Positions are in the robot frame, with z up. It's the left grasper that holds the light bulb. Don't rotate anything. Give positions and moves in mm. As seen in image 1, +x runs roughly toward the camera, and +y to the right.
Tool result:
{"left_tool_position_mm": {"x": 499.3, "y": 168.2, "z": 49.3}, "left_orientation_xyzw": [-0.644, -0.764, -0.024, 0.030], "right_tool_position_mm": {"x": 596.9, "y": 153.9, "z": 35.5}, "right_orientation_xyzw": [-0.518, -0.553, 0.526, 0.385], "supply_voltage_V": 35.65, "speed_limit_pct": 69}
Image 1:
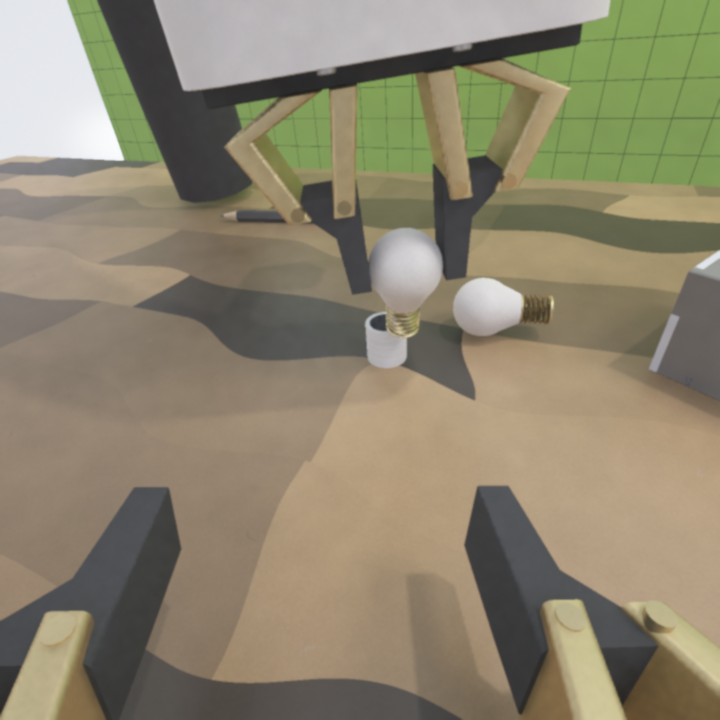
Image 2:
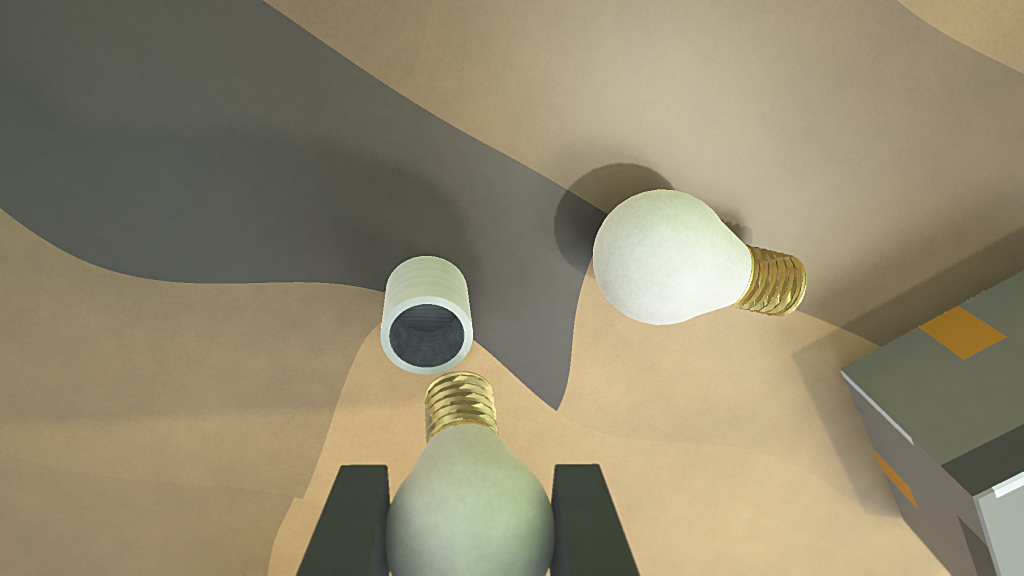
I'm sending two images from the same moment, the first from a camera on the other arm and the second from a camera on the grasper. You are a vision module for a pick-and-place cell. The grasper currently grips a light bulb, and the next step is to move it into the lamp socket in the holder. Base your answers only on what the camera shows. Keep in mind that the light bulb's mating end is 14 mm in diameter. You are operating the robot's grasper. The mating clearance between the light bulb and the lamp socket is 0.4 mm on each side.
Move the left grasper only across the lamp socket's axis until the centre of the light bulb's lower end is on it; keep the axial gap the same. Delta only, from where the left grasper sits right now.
{"x": -10.2, "y": -7.9, "z": 0.0}
